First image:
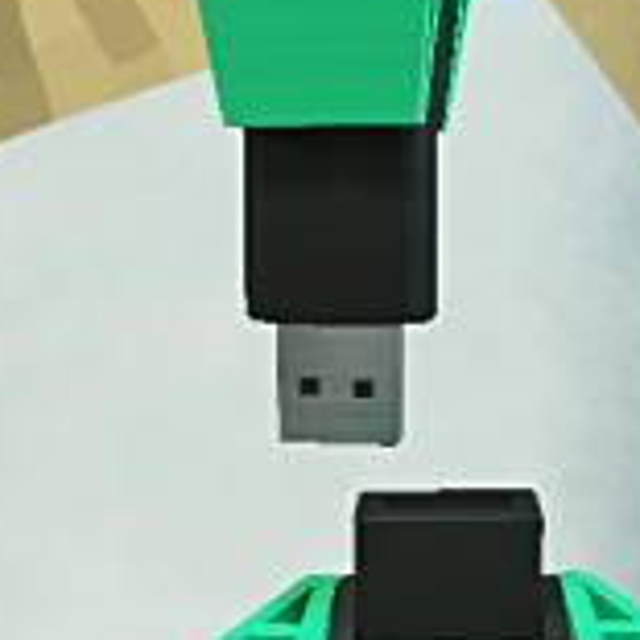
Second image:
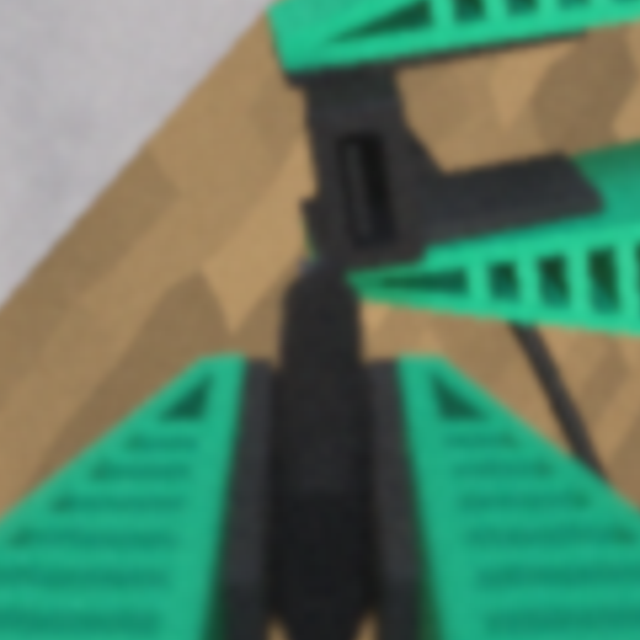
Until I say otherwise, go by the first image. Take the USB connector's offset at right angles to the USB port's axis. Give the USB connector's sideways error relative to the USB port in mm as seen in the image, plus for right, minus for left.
-10 mm
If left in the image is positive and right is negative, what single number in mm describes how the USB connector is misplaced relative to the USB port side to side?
+10 mm
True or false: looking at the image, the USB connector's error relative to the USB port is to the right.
False
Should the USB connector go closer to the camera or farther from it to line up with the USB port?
Closer
